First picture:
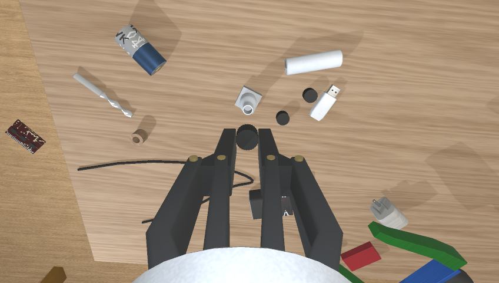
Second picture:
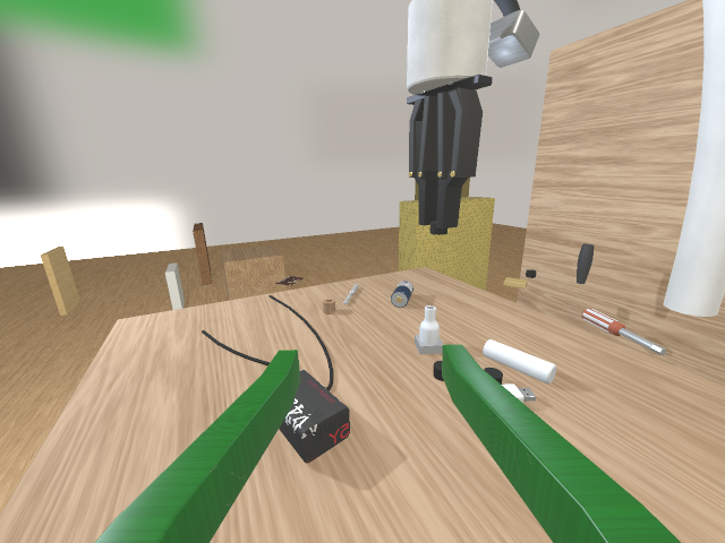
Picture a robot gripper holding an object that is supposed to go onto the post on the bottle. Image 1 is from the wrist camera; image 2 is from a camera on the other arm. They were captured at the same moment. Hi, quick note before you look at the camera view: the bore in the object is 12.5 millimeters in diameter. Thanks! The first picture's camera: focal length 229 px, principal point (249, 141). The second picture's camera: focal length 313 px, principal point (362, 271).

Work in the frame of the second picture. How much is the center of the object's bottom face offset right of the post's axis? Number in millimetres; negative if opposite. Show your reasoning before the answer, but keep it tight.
Leading end at (438, 233), post at (430, 307)
Gap along the axis ≈ 80.2 mm
Pushed straight on, it lands at (434, 306)
Its miss has a component of 4.1 px right
Scale that way ≈ 0.95 px/mm
Offset = 4.1 / 0.95 = 4.3 mm
Answer: +4.3
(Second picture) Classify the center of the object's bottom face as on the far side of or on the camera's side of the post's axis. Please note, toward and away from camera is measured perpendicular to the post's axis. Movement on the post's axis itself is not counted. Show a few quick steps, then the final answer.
The second picture: leading end at (438, 233), post at (430, 307)
The first picture: leading end at (247, 134), post at (247, 110)
Let g be the gap along the axis, d the offset away from the second picture's camera, and s the offset to the right in the second picture
s ≈ 4.3 mm
In the second picture it looks 74.9 mm out along the axis: 0.92 g + 0.4 d = 74.9
In the first picture it looks 18.7 mm out along the axis: 0.3 g - 0.64 d - 0.71 s = 18.7
Solving: g = 79.9 mm, d = 3.5 mm
Answer: Far side
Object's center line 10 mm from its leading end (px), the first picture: (247, 139)
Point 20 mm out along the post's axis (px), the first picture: (247, 115)
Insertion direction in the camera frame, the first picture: [0.01, -0.42, 0.91]
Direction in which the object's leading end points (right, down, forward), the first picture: [0.00, -0.43, 0.90]
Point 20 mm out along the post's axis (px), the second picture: (431, 290)
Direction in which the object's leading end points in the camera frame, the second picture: [0.02, 0.95, 0.30]
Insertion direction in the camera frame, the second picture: [0.02, 0.96, 0.30]
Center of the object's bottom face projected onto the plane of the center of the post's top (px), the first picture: (248, 105)
